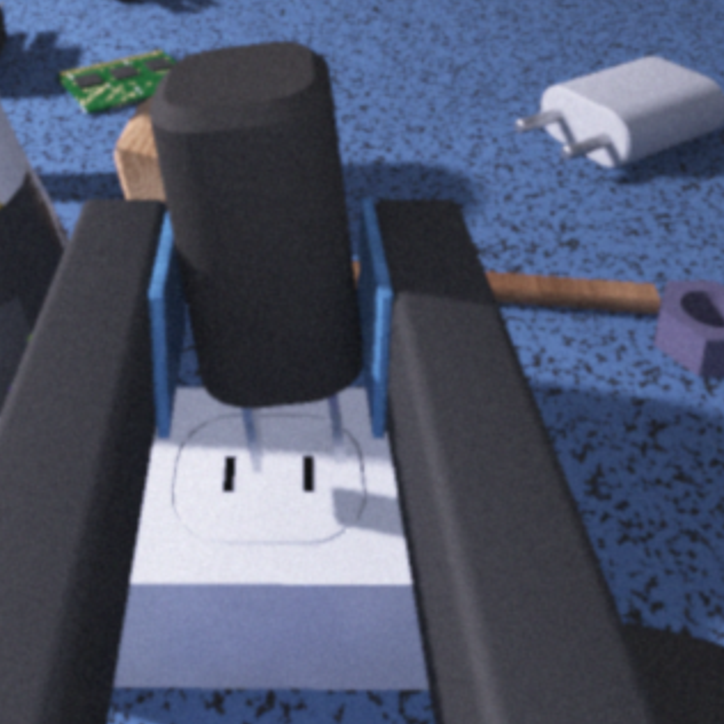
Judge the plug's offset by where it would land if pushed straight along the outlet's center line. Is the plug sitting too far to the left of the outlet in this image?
No
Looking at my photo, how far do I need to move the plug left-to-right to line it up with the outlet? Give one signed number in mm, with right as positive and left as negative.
-4.8 mm
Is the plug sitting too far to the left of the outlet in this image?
No
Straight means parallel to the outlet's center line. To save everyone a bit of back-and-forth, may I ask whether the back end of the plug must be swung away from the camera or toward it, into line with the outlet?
Toward
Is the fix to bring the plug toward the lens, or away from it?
Away from the lens, 2.8 mm.
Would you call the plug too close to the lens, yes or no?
Yes
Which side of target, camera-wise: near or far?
Near.
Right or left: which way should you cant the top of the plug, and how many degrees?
Right, 7 degrees
